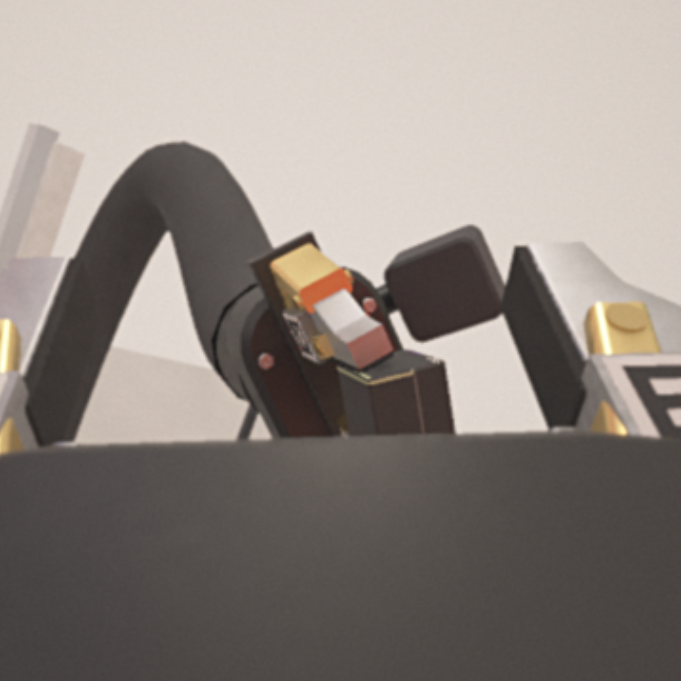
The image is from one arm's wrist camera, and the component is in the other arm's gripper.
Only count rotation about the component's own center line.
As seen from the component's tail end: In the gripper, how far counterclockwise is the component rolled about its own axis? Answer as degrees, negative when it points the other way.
16

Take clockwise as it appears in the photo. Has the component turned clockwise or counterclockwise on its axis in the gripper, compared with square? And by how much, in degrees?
Clockwise, 16 degrees
